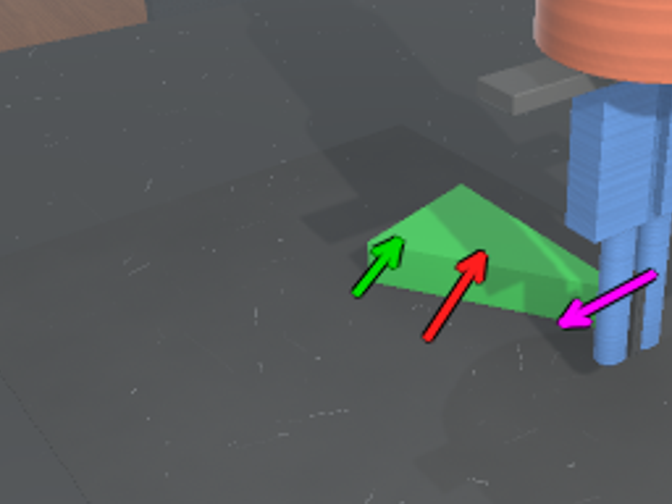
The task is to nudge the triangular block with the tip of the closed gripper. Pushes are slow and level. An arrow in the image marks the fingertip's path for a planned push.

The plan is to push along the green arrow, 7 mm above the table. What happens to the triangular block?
It slides, and turns clockwise by about 35° (seen from above).

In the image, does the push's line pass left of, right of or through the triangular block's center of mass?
Left of it

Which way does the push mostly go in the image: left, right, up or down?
up
